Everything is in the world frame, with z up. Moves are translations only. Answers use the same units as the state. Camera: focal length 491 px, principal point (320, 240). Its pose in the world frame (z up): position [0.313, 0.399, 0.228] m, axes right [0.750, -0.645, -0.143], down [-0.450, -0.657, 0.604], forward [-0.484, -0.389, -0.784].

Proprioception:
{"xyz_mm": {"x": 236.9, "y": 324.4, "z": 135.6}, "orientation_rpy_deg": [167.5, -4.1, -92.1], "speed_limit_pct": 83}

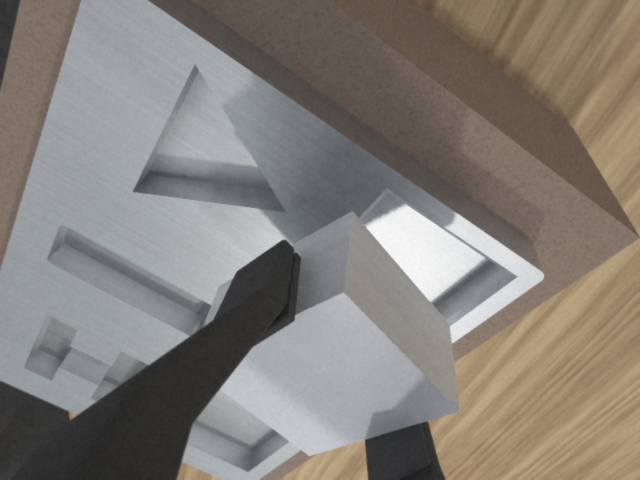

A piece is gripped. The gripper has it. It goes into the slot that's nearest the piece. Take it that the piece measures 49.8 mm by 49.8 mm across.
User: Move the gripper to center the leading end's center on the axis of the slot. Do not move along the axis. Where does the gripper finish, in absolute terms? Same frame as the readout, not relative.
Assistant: {"x": 244.4, "y": 301.6, "z": 135.6}
